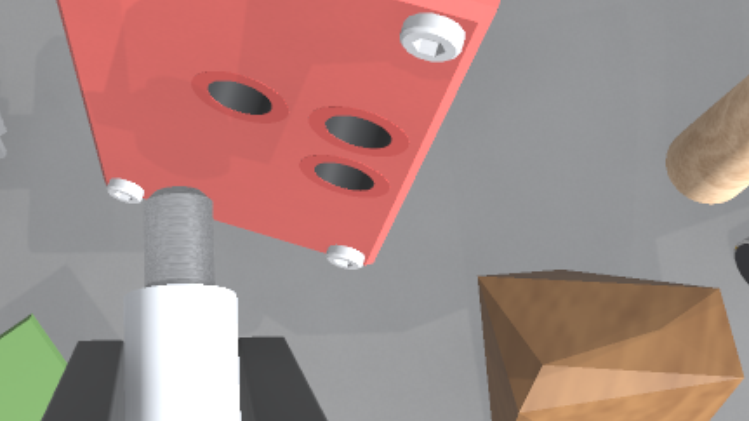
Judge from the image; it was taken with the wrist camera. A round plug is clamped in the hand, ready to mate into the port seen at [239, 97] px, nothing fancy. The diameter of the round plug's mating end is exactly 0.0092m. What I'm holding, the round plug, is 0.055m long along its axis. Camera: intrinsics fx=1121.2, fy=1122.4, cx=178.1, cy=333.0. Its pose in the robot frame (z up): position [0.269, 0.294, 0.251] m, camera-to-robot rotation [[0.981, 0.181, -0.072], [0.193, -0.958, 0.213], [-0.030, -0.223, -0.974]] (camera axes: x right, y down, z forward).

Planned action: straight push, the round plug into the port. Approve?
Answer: Not yet. Swing the round plug's back end 19 degrees left, pivoting on its tip. Shift the round plug 0.38 cm right and 0.54 cm away from the camera. Then push it straight in.

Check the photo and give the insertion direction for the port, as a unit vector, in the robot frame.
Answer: [0.12, 0.99, 0.00]

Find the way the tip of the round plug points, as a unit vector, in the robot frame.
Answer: [-0.21, 0.98, 0.03]

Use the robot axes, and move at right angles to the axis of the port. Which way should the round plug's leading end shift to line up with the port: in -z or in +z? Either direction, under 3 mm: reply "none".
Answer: -z

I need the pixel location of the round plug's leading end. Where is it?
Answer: [177, 193]

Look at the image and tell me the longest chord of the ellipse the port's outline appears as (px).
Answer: 68

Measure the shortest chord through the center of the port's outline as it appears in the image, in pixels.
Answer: 28

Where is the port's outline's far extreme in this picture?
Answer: [235, 110]

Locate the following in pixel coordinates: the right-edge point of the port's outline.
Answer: [271, 109]

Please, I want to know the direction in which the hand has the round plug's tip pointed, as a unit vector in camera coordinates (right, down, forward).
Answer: [-0.02, -0.98, 0.19]

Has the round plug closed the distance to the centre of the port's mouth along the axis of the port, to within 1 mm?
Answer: no

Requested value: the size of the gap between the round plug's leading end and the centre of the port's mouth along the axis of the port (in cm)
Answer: 1.81

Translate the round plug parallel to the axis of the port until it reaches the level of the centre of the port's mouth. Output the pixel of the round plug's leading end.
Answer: [219, 73]

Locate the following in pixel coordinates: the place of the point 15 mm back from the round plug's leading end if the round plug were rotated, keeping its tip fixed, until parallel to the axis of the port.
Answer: [141, 298]

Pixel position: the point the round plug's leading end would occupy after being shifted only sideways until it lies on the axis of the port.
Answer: [200, 214]

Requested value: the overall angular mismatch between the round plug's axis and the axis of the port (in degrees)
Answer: 19
